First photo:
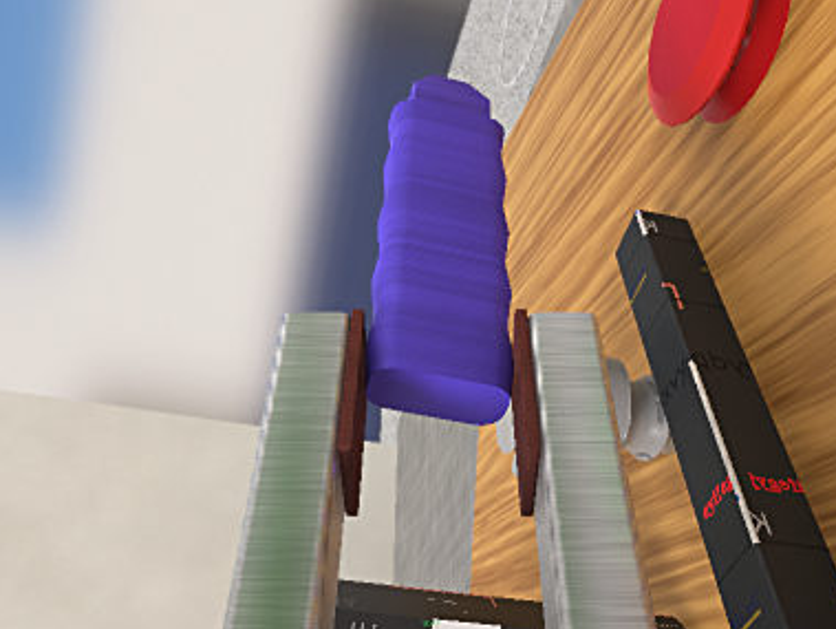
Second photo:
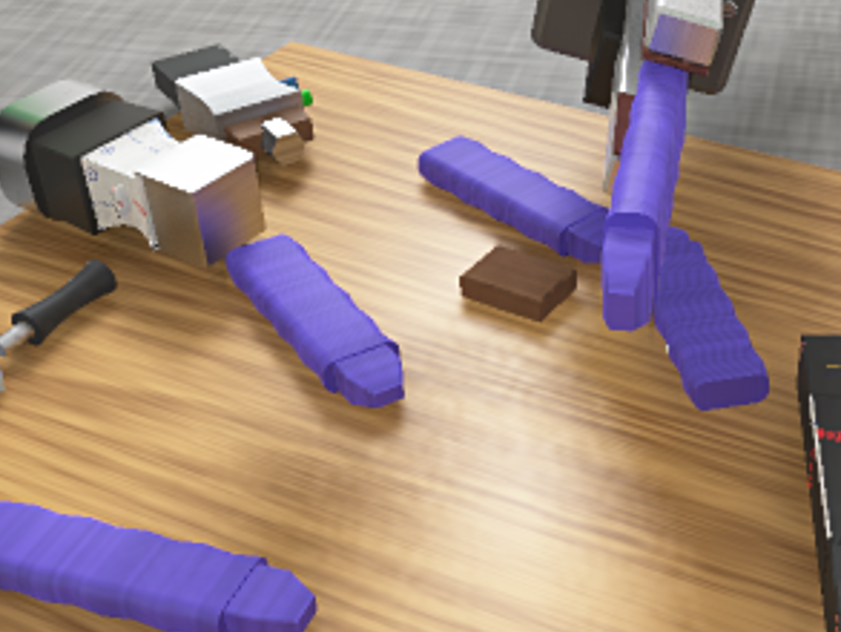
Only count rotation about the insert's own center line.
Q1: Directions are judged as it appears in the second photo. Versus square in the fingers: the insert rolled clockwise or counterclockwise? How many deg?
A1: Counterclockwise, 15 deg

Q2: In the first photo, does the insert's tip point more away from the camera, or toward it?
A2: Away

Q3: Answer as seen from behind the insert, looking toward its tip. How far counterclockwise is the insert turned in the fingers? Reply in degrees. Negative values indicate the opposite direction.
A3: -15

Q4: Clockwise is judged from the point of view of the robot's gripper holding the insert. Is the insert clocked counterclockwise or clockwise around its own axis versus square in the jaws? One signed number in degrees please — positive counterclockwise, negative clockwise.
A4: -15

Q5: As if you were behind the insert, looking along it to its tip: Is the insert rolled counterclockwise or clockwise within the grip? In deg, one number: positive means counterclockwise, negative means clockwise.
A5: -15
